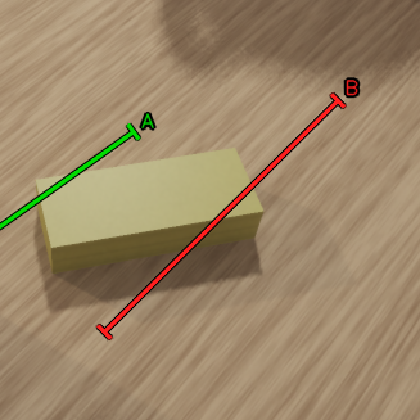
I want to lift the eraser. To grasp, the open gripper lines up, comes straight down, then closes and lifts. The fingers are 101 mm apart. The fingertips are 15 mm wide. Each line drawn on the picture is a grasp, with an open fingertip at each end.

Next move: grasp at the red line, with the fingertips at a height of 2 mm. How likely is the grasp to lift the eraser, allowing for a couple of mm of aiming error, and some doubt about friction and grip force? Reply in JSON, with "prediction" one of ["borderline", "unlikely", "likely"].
{"prediction": "unlikely"}
